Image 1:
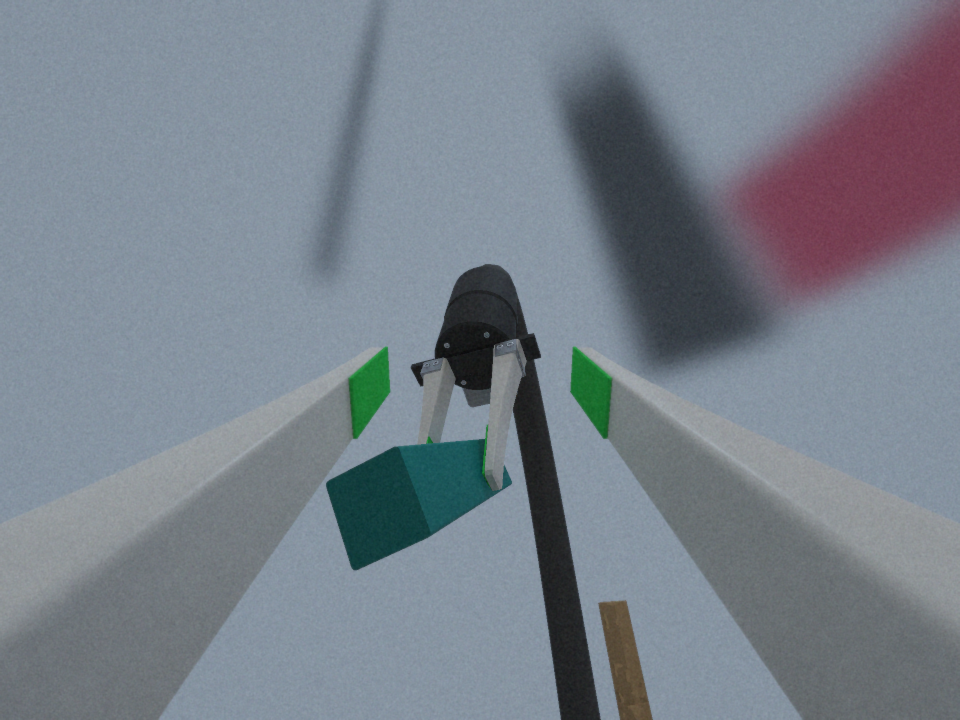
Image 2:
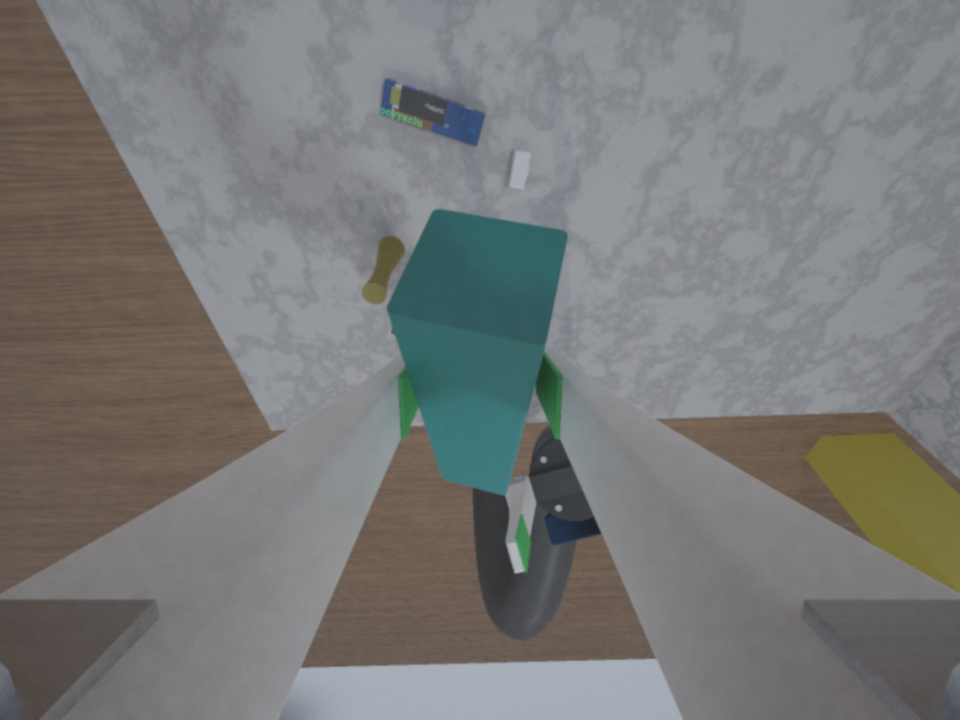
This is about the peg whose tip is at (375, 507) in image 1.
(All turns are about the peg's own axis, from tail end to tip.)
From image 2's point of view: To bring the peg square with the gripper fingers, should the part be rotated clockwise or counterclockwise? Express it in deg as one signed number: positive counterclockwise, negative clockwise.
14
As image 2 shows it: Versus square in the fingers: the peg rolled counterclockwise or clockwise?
clockwise
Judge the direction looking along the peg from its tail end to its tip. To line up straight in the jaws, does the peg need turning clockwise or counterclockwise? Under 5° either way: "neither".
counterclockwise
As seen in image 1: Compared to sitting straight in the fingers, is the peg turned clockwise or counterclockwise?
counterclockwise
